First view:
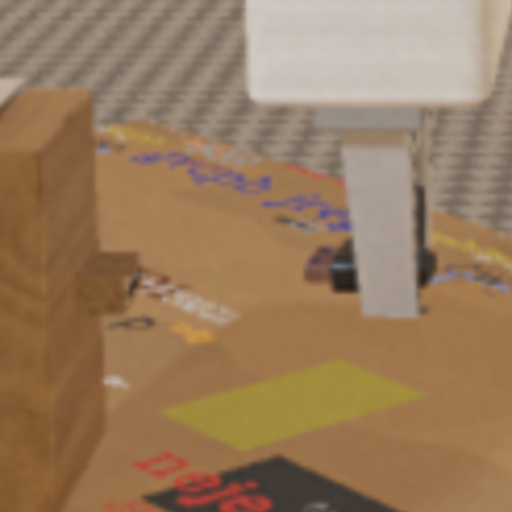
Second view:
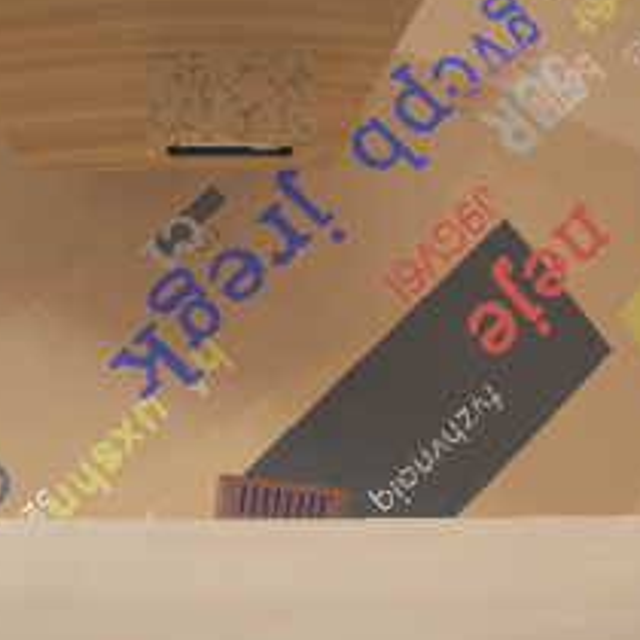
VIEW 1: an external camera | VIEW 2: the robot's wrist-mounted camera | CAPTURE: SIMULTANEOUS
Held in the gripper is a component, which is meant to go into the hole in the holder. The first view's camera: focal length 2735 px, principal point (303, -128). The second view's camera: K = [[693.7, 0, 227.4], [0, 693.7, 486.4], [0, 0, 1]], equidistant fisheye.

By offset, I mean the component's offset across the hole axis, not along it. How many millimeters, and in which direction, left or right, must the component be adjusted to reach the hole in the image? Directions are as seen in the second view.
7 mm, left
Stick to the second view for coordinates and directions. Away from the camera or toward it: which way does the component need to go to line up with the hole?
away
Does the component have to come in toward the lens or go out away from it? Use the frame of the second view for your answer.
out
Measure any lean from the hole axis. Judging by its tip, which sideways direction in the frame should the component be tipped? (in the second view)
Left
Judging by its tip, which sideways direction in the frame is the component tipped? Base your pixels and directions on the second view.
Right
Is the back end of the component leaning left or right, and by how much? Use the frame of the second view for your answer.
Left, 7°
